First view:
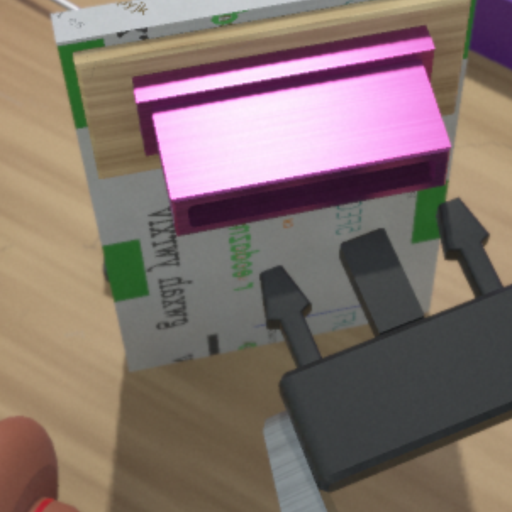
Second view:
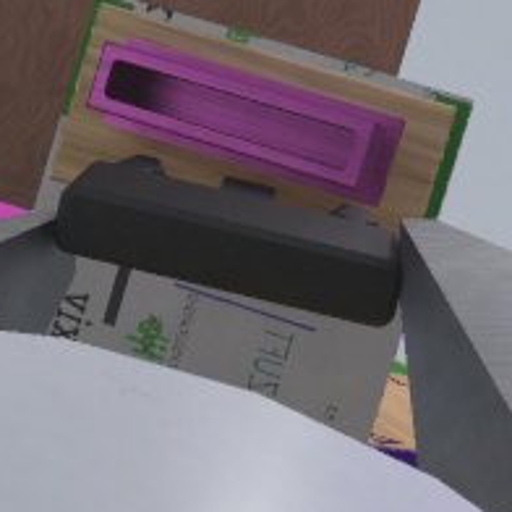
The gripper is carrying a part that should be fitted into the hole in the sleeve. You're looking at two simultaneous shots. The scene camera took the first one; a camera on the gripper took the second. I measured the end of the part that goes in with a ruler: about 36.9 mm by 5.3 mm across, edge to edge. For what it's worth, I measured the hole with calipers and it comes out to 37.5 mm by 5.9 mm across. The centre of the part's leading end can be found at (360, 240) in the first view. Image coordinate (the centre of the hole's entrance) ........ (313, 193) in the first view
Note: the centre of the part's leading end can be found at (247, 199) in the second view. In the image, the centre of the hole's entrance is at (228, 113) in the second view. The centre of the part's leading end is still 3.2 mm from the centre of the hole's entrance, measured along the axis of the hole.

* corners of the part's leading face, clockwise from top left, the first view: (259, 272), (460, 196), (456, 209), (260, 284)
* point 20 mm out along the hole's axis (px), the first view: (345, 308)
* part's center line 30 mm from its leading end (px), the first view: (440, 415)
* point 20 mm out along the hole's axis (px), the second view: (197, 104)
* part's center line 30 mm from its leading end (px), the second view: (229, 250)
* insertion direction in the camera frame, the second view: [0.17, -0.01, 0.99]
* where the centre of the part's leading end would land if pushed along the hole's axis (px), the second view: (251, 198)
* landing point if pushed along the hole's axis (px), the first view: (355, 223)
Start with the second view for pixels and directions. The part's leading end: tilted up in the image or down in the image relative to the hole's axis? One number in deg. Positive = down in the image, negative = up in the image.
-11.5
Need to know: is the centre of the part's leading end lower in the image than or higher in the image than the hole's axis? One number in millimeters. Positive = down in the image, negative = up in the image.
12
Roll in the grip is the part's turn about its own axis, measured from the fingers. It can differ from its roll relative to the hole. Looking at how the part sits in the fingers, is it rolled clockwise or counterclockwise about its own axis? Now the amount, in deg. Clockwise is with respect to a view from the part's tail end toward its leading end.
clockwise, 12.5°
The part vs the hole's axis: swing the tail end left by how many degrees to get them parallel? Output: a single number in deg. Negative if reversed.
6.6
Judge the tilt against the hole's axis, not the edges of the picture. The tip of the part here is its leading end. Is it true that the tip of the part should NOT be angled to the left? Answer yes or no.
yes
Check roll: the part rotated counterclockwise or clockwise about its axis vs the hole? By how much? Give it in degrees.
counterclockwise, 2.7°
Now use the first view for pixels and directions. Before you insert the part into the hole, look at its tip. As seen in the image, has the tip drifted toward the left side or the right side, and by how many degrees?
The left side, 8.1 degrees
